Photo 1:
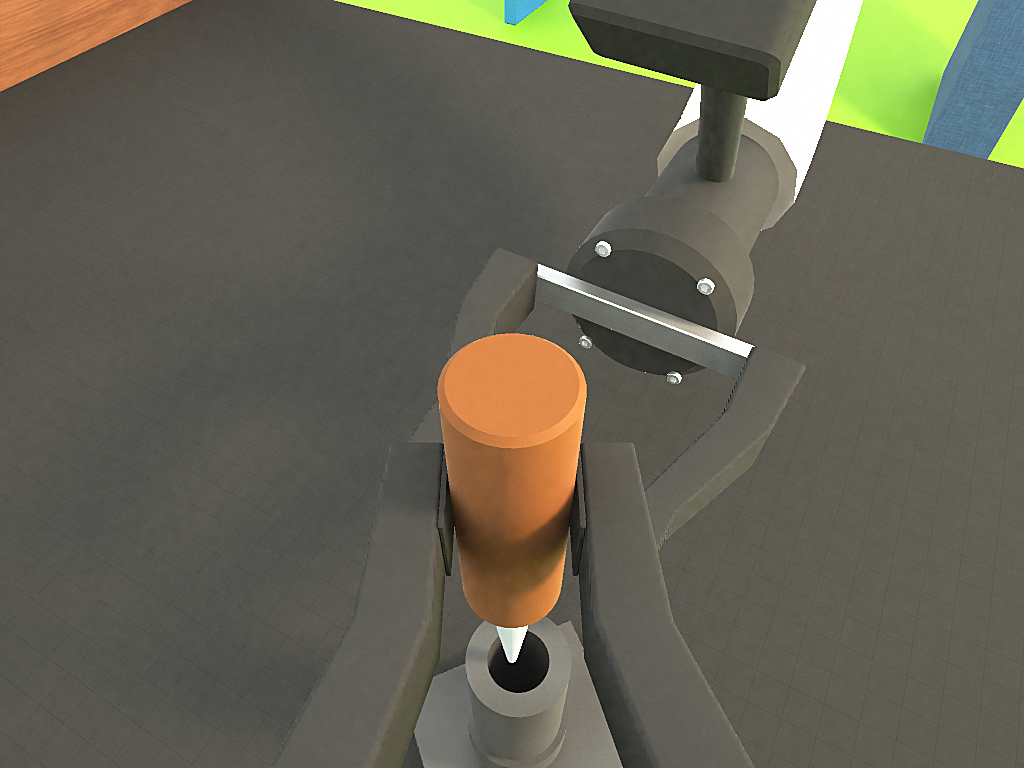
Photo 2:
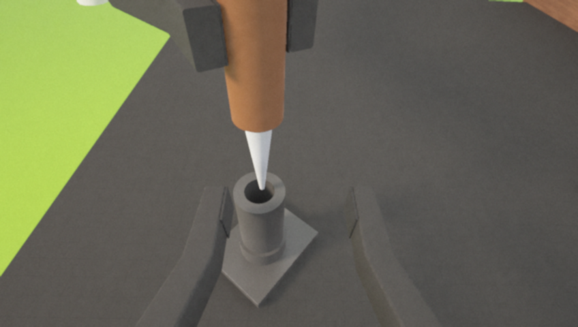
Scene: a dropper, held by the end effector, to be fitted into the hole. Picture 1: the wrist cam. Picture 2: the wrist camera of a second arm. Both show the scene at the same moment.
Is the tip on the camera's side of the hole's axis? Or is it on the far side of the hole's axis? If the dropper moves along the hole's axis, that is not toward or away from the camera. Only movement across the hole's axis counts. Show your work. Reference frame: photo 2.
Photo 2: tip at (262, 187), hole at (259, 191)
Photo 1: tip at (512, 657), hole at (518, 660)
Let g be the gap along the axis, d the offset away from photo 2's camera, and s the offset to the right in photo 2
s ≈ 1.5 mm
In photo 2 it looks 1.5 mm out along the axis: 0.59 g + 0.81 d - 0.01 s = 1.5
In photo 1 it looks 0.5 mm out along the axis: 0.31 g - 0.89 d + 0.32 s = 0.5
Solving: g = 1.8 mm, d = 0.6 mm
So: far side

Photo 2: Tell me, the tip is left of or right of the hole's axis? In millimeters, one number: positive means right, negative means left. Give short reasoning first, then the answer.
Tip at (262, 187), hole at (259, 191)
Gap along the axis ≈ 1.8 mm
Pushed straight in, it lands at (262, 189)
Its miss has a component of 2.9 px right
Scale that way ≈ 1.96 px/mm
Offset = 2.9 / 1.96 = 1.5 mm
So: 1.5
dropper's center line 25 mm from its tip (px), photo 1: (512, 619)
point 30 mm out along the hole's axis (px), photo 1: (519, 613)
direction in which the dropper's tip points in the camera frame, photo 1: [0.00, 0.64, 0.76]
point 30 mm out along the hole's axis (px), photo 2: (256, 149)
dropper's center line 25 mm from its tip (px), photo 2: (260, 153)
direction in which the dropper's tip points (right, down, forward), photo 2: [-0.04, 0.67, 0.75]
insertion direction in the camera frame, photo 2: [-0.04, 0.67, 0.75]
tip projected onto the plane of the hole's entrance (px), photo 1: (512, 660)

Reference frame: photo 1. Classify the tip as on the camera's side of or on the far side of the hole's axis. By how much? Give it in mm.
0.1 mm to the camera's side
